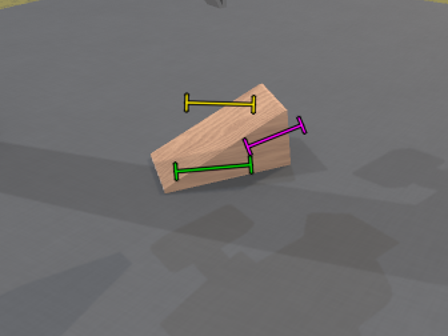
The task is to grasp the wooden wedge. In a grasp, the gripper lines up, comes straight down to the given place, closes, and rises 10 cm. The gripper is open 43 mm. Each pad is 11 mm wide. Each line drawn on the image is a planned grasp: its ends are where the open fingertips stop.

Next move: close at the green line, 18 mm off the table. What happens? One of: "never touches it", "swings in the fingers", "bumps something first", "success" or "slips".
never touches it
